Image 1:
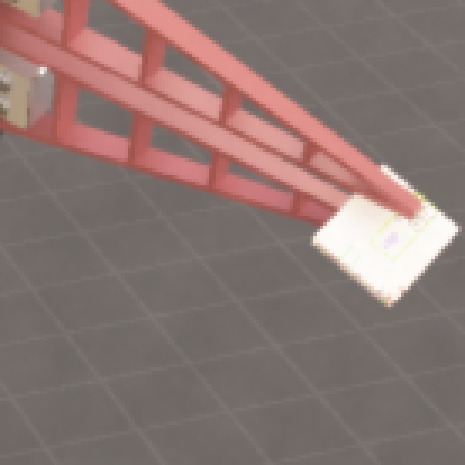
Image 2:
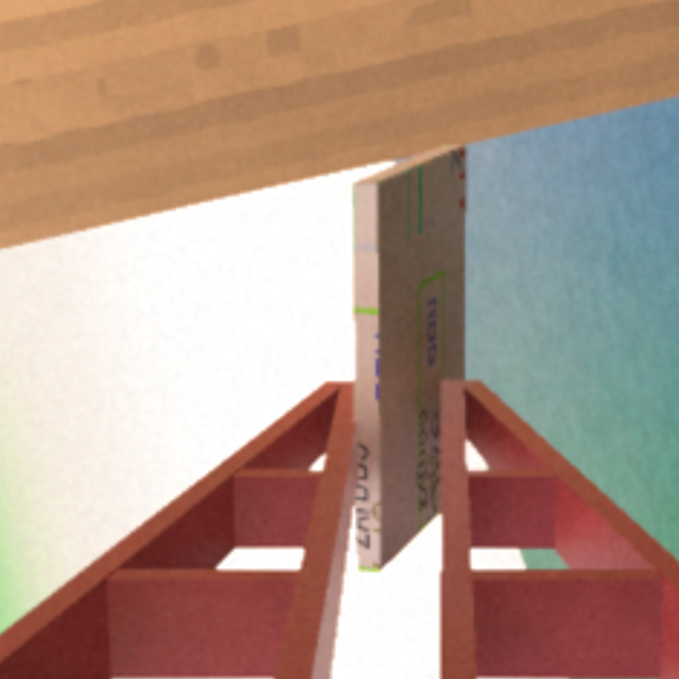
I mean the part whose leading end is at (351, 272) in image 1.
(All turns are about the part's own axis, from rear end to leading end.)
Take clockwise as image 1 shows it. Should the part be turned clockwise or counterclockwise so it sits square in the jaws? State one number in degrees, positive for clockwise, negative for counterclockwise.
-17
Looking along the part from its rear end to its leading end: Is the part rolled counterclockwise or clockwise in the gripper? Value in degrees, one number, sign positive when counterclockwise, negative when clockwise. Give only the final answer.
+17
